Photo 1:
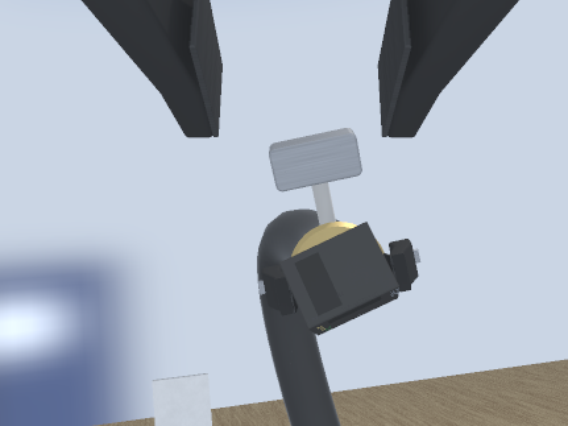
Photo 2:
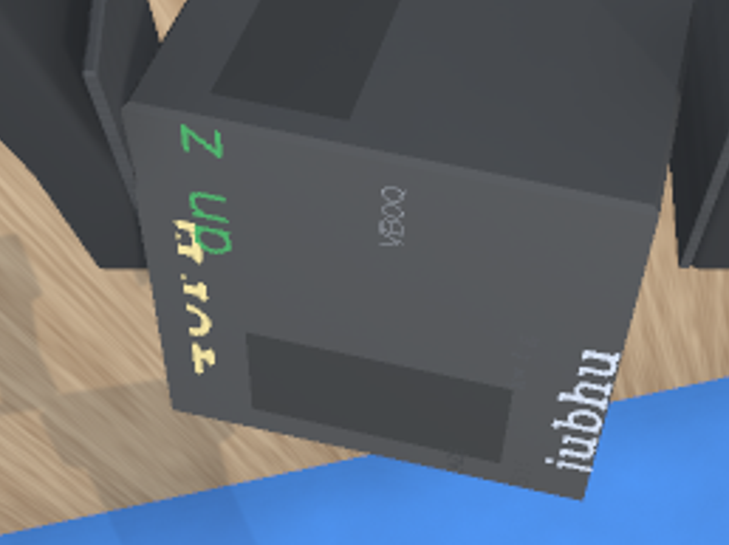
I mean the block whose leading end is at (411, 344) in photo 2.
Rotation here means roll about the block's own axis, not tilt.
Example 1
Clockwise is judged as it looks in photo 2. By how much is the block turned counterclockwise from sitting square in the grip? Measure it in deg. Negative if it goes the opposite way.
-13.4
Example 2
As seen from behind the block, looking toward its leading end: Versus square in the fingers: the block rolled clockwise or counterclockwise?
Clockwise
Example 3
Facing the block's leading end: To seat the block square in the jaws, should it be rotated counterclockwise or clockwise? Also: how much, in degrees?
Clockwise, 13.4°
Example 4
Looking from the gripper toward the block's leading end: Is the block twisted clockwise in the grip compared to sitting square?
Yes
